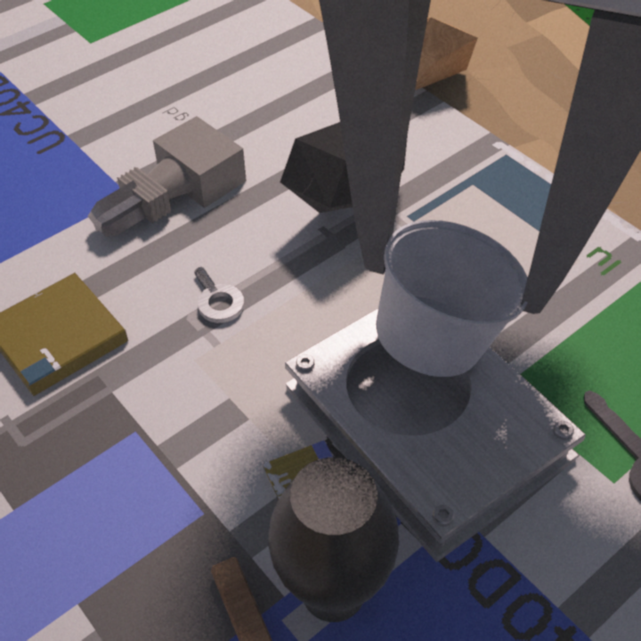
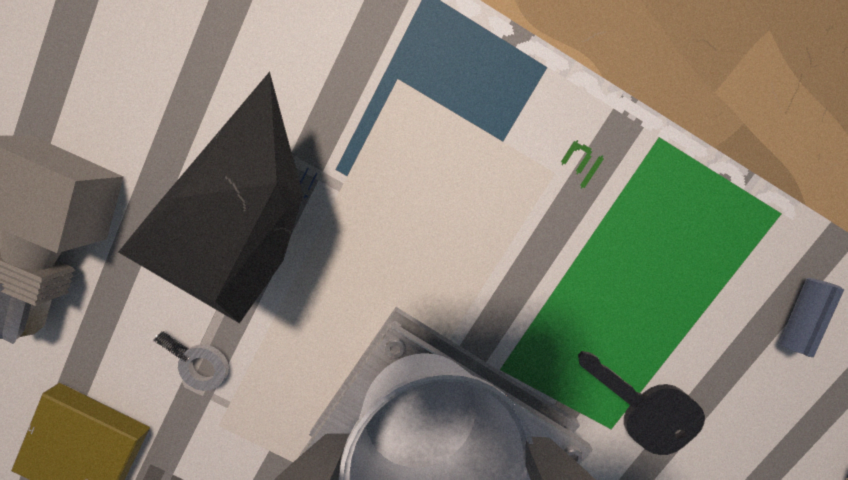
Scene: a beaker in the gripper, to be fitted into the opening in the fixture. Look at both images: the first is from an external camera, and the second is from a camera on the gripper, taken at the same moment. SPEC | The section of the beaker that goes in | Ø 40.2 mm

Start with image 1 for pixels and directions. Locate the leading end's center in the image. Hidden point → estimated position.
(428, 335)
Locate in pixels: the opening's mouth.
(408, 382)
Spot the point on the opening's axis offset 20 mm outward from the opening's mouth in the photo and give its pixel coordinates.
(412, 348)
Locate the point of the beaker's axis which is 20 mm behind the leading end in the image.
(445, 296)
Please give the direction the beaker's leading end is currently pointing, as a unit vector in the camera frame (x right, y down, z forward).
[-0.23, 0.70, 0.68]
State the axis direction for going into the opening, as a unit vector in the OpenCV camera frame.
[0.02, 0.64, 0.76]
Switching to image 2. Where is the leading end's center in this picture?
(421, 411)
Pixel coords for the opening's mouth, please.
(418, 447)
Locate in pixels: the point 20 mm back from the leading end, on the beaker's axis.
(431, 444)
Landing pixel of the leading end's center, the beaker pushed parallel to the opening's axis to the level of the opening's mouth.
(422, 401)
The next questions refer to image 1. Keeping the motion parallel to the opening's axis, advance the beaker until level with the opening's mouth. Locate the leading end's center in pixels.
(426, 344)
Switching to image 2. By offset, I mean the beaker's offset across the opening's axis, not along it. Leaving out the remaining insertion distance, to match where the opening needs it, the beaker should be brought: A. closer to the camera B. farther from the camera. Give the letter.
B
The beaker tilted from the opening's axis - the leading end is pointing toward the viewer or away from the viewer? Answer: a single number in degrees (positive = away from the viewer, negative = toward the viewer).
11
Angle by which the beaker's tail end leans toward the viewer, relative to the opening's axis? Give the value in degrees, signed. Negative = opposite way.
11
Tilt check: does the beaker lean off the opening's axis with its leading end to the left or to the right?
Left
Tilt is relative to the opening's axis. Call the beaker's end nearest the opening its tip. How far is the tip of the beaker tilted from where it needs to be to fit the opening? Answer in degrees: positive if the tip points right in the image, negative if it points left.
-11°
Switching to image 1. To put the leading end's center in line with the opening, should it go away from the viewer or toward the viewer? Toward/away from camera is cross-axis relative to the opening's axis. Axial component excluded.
Toward
